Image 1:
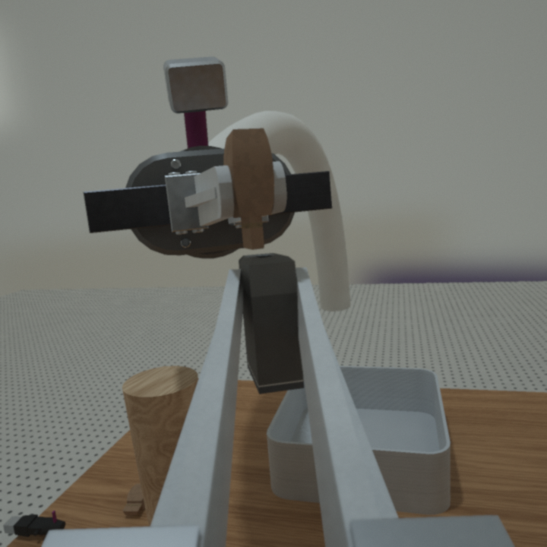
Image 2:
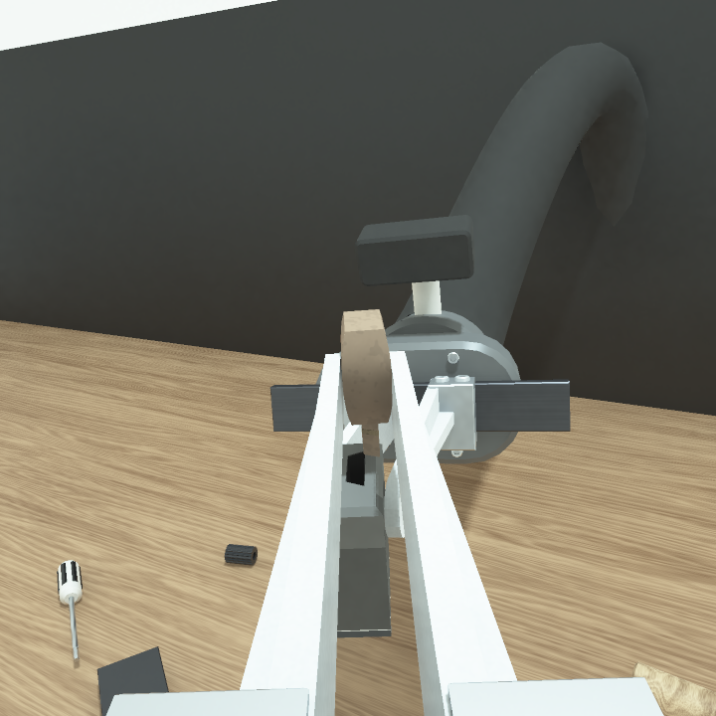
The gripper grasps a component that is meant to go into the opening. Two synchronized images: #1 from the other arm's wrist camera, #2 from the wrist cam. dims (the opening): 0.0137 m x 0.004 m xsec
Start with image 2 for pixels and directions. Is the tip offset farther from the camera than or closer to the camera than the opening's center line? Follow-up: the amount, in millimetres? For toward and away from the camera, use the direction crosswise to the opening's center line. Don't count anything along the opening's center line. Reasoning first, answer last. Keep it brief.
Image 2: tip at (370, 443), opening at (355, 467)
Image 1: tip at (254, 248), opening at (264, 256)
Let g be the gap along the axis, d the offset away from image 2's camera, and s the offset to the right in image 2
s ≈ 4.0 mm
In image 2 it looks 5.6 mm out along the axis: 0.82 g + 0.58 d - 0.01 s = 5.6
In image 1 it looks 2.4 mm out along the axis: 1.0 g - 0.06 d - 0.01 s = 2.4
Solving: g = 2.8 mm, d = 5.8 mm
Answer: Farther, 5.8 mm
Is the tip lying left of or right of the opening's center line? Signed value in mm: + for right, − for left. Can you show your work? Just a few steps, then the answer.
Tip at (370, 443), opening at (355, 467)
Gap along the axis ≈ 2.8 mm
Pushed straight in, it lands at (371, 452)
Its miss has a component of 16.5 px right
Scale that way ≈ 4.15 px/mm
Offset = 16.5 / 4.15 = 4.0 mm
Answer: 4.0
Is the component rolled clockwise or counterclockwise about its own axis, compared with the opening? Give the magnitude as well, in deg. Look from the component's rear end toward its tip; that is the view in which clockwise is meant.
Counterclockwise, 4 degrees
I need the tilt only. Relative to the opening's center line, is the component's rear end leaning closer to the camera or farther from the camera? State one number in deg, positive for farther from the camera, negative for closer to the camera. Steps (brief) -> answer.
Tip at (370, 443)
30 mm back along its center line: (363, 328)
If it were straight, that would be at (362, 329)
The difference has a component of 0.9 px farther from the camera
At about 1.72 px/mm, that's 0.9 / 1.72 = 0.5 mm
Its rear end leans asin(0.5 / 30) = 1° that way, so its tip points closer to the camera
Answer: 1
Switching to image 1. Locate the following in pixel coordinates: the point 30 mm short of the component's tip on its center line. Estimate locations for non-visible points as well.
(244, 140)
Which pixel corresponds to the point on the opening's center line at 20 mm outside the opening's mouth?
(258, 188)
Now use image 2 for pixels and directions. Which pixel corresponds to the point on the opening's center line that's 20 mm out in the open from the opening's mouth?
(349, 393)
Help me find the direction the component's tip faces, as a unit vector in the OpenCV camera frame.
[0.06, 0.91, 0.41]
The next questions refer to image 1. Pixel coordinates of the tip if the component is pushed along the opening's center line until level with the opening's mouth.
(254, 258)
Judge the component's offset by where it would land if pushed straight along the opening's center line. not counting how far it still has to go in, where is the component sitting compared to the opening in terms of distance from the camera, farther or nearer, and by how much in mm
nearer, 6.5 mm
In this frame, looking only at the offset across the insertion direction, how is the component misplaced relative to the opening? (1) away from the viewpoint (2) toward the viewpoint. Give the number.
2
